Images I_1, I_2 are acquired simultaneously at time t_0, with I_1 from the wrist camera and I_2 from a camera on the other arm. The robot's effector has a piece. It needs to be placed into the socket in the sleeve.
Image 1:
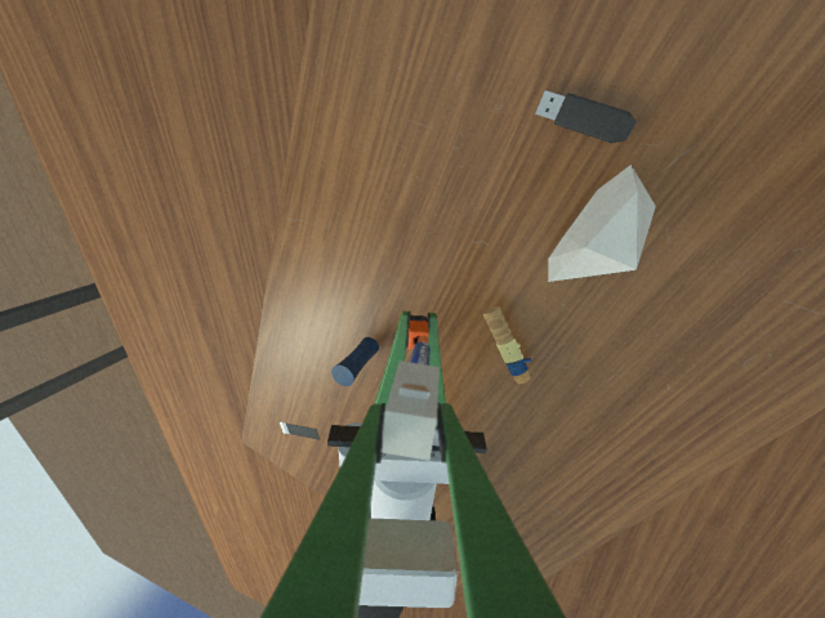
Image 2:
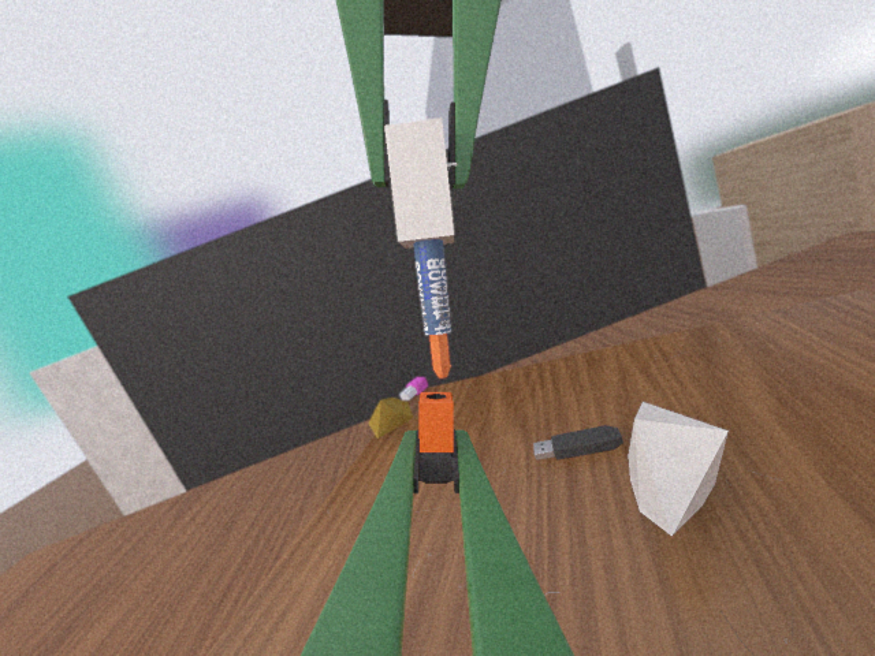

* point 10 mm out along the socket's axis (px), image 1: [419, 350]
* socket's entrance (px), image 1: [418, 341]

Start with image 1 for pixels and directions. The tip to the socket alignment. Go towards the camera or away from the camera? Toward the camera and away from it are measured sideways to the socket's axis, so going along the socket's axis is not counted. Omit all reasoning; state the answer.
away

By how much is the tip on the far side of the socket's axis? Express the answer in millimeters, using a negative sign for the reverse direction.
-3.9
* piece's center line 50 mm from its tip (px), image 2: [423, 202]

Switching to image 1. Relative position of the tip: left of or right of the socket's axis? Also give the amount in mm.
right, 2.6 mm

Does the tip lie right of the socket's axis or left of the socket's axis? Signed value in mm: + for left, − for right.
-2.6
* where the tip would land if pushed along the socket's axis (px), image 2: [443, 392]
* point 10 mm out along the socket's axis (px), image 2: [436, 361]
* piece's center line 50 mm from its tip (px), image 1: [413, 399]

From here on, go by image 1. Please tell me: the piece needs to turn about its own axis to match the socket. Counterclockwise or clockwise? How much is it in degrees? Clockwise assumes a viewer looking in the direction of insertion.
Unclear from this view: somewhere between 5° clockwise and 25° counterclockwise. A closer look or another angle would help.
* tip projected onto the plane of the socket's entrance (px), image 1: [423, 333]
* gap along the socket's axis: 4.6 mm

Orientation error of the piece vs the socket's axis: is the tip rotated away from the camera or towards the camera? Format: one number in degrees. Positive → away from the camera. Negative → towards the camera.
1
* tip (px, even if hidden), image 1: [423, 337]
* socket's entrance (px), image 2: [436, 396]
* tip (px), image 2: [442, 376]

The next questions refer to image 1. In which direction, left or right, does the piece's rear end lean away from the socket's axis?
left

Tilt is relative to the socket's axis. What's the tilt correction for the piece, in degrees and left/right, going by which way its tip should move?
6° left

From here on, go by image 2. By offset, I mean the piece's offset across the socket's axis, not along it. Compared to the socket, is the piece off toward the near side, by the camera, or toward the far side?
Toward the far side, 4.3 mm.

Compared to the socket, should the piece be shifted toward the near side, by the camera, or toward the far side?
Toward the near side, 4.3 mm.
